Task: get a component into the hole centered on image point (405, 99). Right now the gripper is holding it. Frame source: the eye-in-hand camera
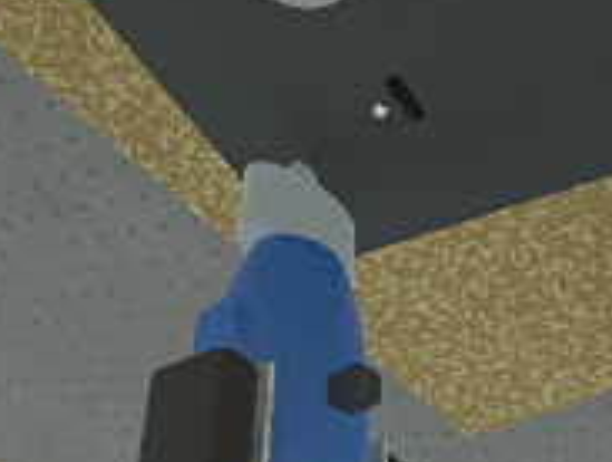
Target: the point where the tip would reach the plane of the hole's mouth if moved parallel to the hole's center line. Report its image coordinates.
(307, 160)
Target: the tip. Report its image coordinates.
(303, 168)
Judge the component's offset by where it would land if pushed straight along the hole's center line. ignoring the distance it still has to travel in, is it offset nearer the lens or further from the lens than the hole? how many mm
further from the lens, 18.2 mm
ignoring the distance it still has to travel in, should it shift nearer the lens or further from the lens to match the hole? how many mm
nearer the lens, 18.2 mm
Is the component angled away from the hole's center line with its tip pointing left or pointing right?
left
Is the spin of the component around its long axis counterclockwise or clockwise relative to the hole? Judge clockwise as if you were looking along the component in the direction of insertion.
counterclockwise
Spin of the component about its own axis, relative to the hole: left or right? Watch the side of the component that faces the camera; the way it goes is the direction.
left
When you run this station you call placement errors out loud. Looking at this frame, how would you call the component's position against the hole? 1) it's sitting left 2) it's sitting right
1
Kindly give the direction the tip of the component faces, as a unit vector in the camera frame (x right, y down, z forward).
[0.03, -0.81, 0.59]
